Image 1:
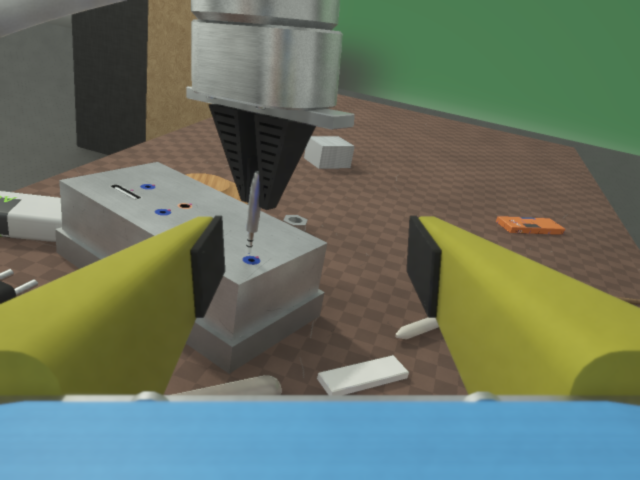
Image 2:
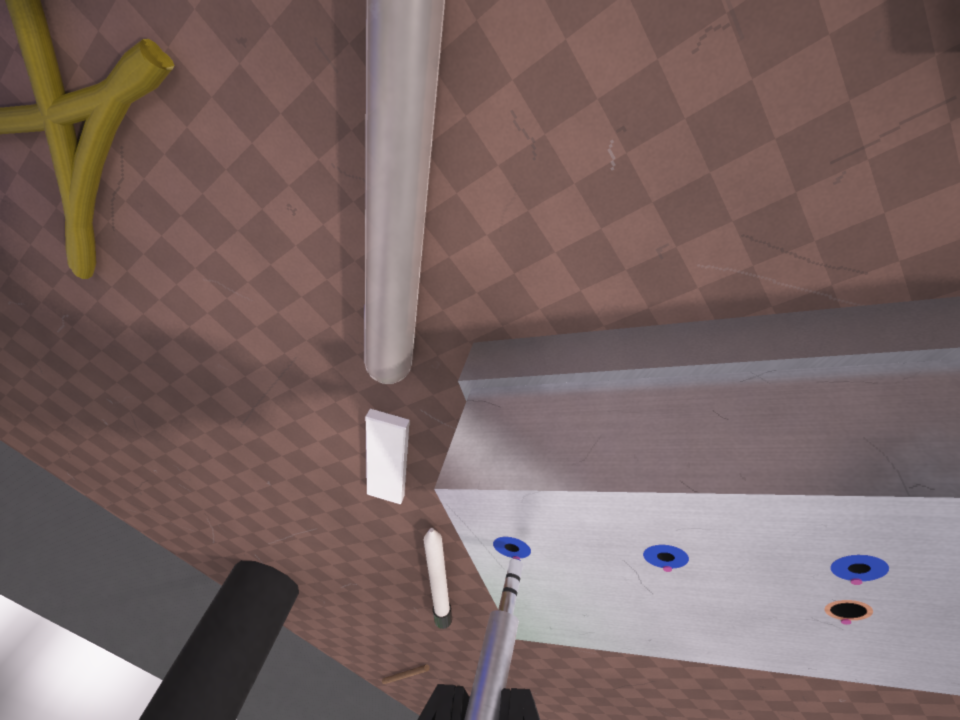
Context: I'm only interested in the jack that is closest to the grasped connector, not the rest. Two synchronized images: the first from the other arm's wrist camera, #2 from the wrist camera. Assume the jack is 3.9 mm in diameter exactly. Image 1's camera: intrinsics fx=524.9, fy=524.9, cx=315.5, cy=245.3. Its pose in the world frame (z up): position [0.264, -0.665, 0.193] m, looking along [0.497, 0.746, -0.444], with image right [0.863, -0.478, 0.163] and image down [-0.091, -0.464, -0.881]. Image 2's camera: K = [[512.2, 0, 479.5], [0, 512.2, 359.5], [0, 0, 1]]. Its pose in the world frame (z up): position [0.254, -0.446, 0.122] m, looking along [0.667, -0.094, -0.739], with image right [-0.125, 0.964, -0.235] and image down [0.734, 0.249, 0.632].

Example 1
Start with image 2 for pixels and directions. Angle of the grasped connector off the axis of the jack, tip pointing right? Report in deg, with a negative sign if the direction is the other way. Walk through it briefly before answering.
Tip at (516, 561)
30 mm back along its center line: (487, 696)
If it were straight, that would be at (489, 697)
The difference has a component of 2.9 px left
At about 4.99 px/mm, that's 2.9 / 4.99 = 0.6 mm
Its tail end leans asin(0.6 / 30) = 1° that way, so its tip points right
Answer: 1
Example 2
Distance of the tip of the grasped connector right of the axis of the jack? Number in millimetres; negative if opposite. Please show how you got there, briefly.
Tip at (516, 561), jack at (511, 547)
Gap along the axis ≈ 3.9 mm
Pushed straight in, it lands at (519, 546)
Its miss has a component of 7.3 px right
Scale that way ≈ 3.99 px/mm
Offset = 7.3 / 3.99 = 1.8 mm
Answer: 1.8
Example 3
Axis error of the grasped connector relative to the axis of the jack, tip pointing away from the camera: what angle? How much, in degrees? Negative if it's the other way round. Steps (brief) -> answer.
If it were straight, the grasped connector would be seen about 62° from end-on
It's seen about 62° from end-on
Its tail end leans 62 - 62 = 0°
Answer: 0
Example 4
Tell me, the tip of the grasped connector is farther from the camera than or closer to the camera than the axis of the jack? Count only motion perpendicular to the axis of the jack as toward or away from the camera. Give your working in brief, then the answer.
Image 2: tip at (516, 561), jack at (511, 547)
Image 1: tip at (248, 252), jack at (251, 260)
Let g be the gap along the axis, d the offset away from image 2's camera, and s the offset to the right in image 2
s ≈ 1.8 mm
In image 2 it looks 2.7 mm out along the axis: 0.87 g + 0.49 d = 2.7
In image 1 it looks -2.1 mm across the axis (right is positive): 0.87 d - 0.5 s = -2.1
Solving: g = 3.9 mm, d = -1.4 mm
Answer: closer
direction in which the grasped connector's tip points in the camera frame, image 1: [-0.18, 0.87, 0.46]
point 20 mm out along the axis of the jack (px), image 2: (495, 627)
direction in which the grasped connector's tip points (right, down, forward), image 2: [0.25, -0.63, 0.73]
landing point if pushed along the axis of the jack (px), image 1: (247, 258)
